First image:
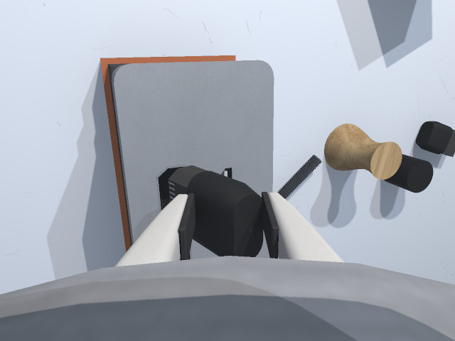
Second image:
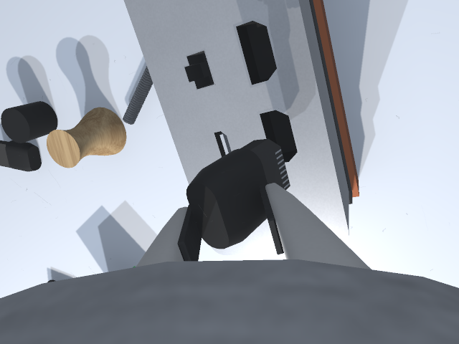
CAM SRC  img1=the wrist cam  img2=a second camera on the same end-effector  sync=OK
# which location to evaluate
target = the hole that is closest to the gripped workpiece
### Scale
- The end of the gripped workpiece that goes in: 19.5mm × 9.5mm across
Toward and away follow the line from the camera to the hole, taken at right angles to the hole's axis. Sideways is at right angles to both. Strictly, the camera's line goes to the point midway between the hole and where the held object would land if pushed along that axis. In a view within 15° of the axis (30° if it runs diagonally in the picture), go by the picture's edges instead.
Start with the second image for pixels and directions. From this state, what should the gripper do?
Swing the gripped workpiece's tail end 14 deg right and 14 deg toward the camera, pivoting on its tip. Move the gripped workpiece 3.5 mm left and 3.9 mm toward the camera. Then slide it straight in.
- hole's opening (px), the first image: (172, 192)
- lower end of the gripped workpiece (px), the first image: (181, 195)
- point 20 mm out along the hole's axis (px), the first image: (183, 212)
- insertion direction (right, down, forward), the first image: [-0.33, -0.27, 0.90]
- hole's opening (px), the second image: (279, 137)
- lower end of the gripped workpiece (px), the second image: (273, 166)
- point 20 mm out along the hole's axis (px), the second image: (268, 154)
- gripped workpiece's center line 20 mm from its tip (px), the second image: (238, 193)
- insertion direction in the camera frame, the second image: [0.31, -0.37, 0.88]
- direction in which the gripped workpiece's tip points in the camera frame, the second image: [0.60, -0.40, 0.69]
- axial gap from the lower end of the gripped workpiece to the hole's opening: 17.3 mm
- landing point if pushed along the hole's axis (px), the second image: (282, 150)
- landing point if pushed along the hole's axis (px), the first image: (172, 180)
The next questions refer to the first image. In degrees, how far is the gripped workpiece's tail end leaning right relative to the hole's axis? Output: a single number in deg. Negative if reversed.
18
